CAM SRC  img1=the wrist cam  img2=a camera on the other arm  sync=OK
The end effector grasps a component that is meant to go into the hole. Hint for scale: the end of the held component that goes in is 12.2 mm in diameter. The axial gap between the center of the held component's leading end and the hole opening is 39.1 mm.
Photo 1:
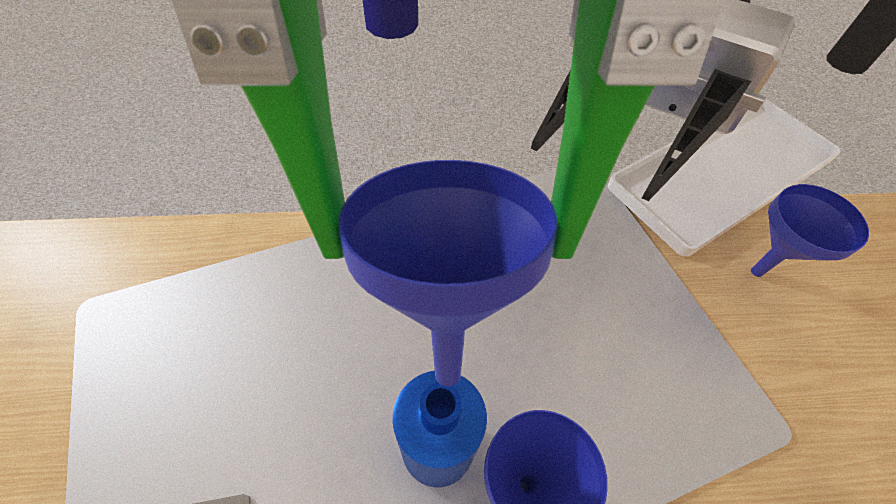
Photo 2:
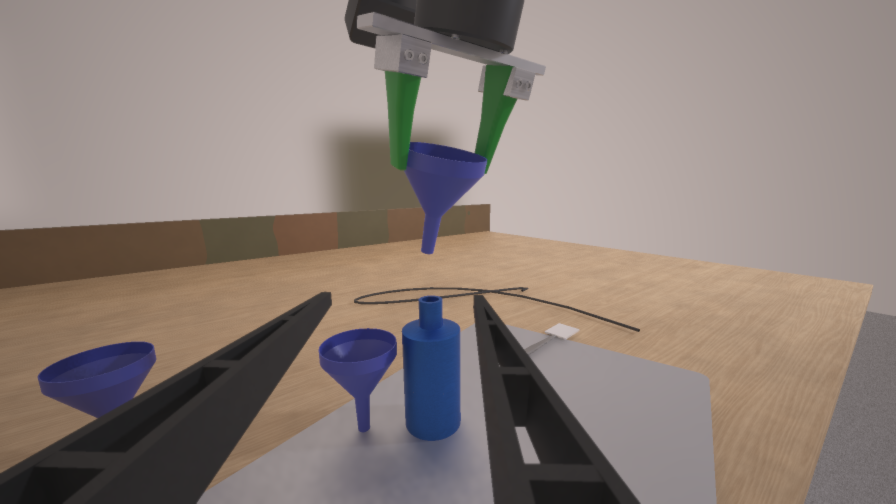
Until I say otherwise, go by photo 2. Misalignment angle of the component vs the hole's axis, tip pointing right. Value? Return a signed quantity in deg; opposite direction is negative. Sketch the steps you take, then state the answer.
Tip at (427, 251)
50 mm back along its center line: (437, 188)
If it were straight, that would be at (425, 185)
The difference has a component of 12.0 px right
At about 1.38 px/mm, that's 12.0 / 1.38 = 8.7 mm
Its top leans asin(8.7 / 50) = 10° that way, so its tip points left
Final answer: -10
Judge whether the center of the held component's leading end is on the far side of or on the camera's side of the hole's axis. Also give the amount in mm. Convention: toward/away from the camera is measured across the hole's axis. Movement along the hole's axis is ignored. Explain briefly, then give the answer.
Photo 2: tip at (427, 251), hole at (430, 299)
Photo 1: tip at (448, 375), hole at (440, 403)
Let g be the gap along the axis, d the offset away from photo 2's camera, and s the offset to the right in photo 2
s ≈ -1.6 mm
In photo 2 it looks 36.5 mm out along the axis: 0.95 g + 0.32 d = 36.5
In photo 1 it looks 10.3 mm out along the axis: 0.25 g - 0.87 d + 0.43 s = 10.3
Solving: g = 38.9 mm, d = -1.4 mm
Final answer: camera's side, 1.4 mm
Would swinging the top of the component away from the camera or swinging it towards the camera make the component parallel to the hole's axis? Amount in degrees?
away, 15°
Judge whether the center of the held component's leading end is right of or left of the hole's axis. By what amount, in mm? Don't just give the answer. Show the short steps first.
Tip at (427, 251), hole at (430, 299)
Gap along the axis ≈ 39.1 mm
Pushed straight in, it lands at (428, 299)
Its miss has a component of 2.1 px left
Scale that way ≈ 1.26 px/mm
Offset = 2.1 / 1.26 = 1.7 mm
Final answer: left, 1.7 mm
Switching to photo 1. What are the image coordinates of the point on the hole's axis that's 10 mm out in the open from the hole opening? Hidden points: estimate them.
(441, 397)
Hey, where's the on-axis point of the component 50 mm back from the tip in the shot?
(448, 279)
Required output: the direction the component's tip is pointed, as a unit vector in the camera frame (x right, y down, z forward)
[0.00, 0.77, 0.64]
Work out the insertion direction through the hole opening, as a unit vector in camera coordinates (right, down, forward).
[-0.03, 0.54, 0.84]
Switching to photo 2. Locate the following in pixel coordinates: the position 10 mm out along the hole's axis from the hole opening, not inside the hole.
(430, 287)
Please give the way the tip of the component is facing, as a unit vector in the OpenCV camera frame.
[-0.18, 0.89, 0.41]
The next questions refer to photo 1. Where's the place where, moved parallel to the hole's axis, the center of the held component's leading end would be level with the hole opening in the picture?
(445, 402)
